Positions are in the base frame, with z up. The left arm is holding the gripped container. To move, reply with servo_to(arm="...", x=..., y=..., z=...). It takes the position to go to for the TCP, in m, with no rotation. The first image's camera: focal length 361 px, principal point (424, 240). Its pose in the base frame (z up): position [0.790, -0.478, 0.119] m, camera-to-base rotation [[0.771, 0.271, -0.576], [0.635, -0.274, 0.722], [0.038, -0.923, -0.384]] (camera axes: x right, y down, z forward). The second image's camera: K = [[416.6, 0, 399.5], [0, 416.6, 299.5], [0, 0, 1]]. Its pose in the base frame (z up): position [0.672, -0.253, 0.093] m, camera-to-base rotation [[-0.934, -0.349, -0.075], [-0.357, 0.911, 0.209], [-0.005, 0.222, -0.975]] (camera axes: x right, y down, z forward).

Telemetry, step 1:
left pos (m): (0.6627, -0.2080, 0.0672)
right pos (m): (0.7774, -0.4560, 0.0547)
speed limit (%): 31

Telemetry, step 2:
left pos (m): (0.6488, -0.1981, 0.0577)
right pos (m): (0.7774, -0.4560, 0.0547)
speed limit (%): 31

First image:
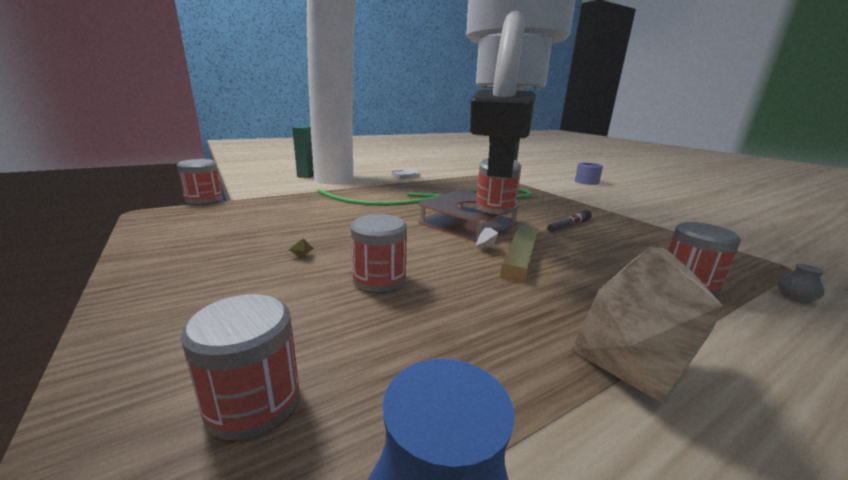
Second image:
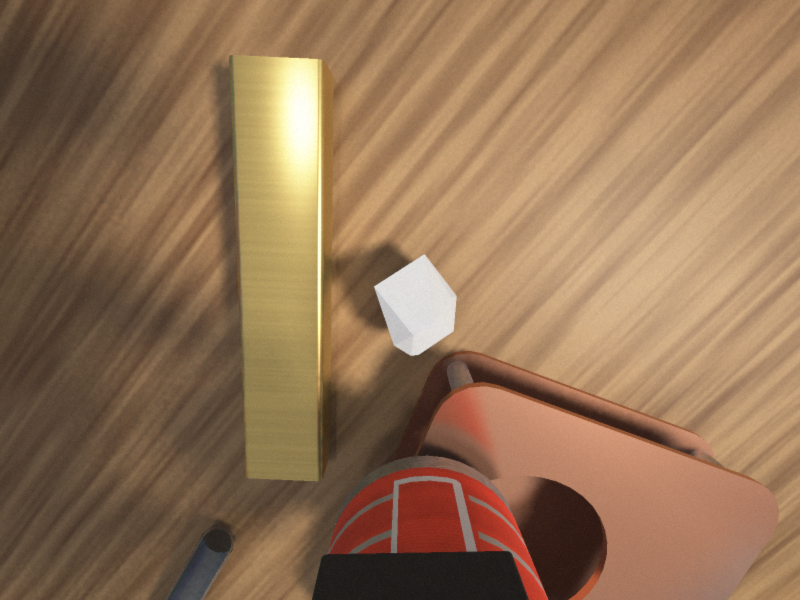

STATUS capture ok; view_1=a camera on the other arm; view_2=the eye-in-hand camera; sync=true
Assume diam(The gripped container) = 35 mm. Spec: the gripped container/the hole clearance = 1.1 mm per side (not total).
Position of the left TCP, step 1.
(0.6627, -0.2080, 0.0672)

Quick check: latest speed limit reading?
31%
